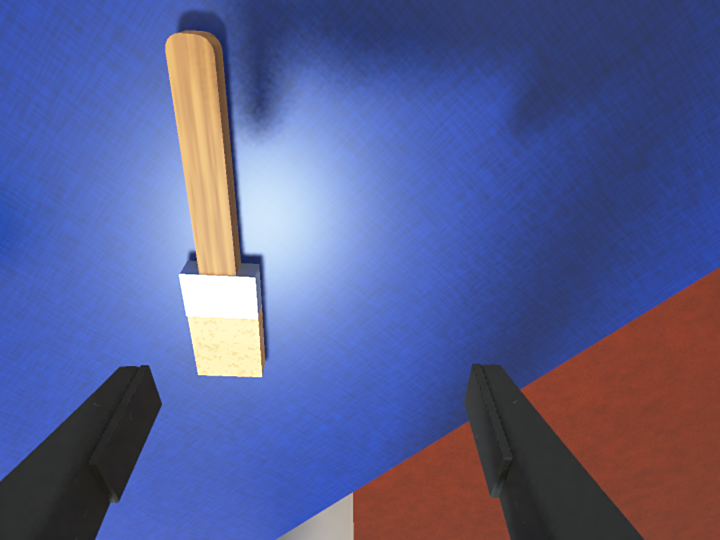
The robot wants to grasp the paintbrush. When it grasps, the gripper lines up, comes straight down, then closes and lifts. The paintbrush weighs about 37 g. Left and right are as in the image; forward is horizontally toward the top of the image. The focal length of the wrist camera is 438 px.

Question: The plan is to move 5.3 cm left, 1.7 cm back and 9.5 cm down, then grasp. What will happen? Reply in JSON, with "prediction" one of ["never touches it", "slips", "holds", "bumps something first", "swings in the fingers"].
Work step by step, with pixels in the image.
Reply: Open fingertips: (126, 264) and (314, 264)
Their height above the table: 0.8 cm
Way in: clear.
The fingers overlap it by 0.5 cm from their tips.
Width at the pads: 3.6 cm
Once gripped, the pads press on it head-on.
Weight: about 37 g
Center of mass: (219, 262), 0.2 cm horizontally from the middle of where it's gripped
The pads can hold that.
Answer: {"prediction": "holds"}

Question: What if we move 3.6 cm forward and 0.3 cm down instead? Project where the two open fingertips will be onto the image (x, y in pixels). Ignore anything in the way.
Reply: (126, 279) and (482, 279)

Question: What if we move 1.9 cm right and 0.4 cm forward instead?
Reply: (219, 373) and (533, 371)
